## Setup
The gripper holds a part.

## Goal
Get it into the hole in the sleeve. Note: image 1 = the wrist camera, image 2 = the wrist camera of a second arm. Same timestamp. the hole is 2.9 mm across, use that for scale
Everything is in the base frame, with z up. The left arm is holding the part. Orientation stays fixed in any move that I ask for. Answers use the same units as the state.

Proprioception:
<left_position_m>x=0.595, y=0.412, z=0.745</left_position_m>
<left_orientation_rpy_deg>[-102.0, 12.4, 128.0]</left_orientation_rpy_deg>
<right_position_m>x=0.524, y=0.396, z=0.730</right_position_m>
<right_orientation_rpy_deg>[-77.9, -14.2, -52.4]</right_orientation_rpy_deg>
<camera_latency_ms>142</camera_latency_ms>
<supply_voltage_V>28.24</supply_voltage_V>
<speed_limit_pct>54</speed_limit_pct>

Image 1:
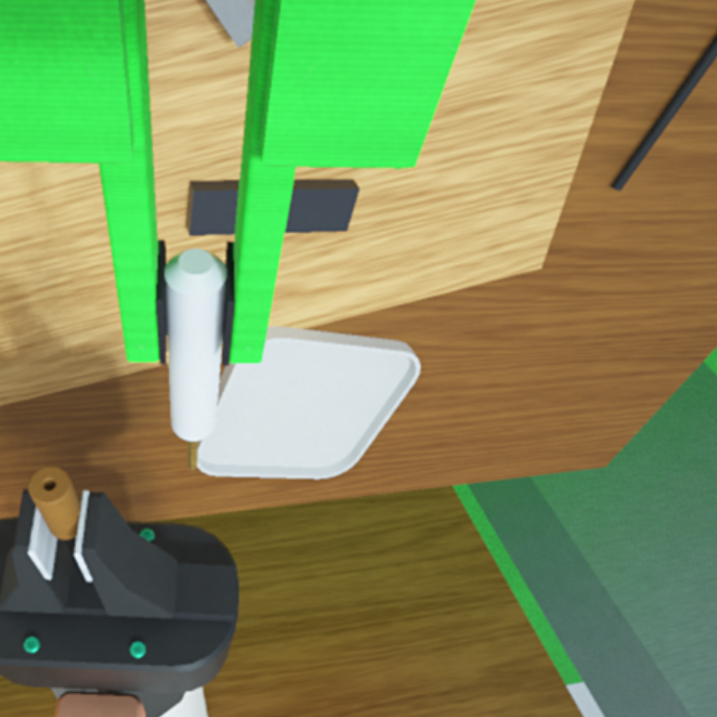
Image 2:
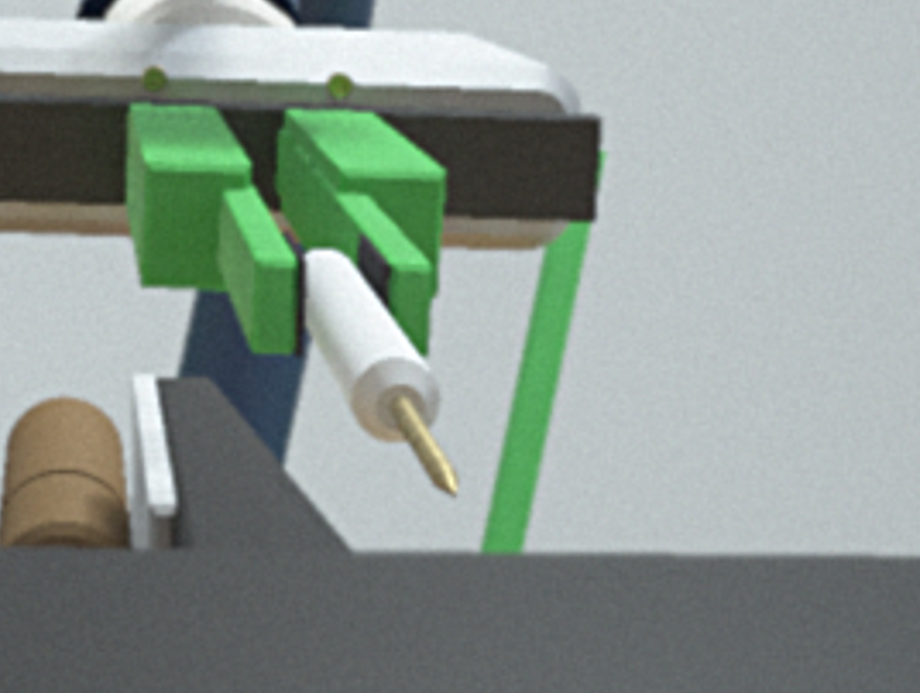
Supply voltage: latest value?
28.24 V
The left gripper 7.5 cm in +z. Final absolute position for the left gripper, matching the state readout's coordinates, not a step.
x=0.595, y=0.412, z=0.820
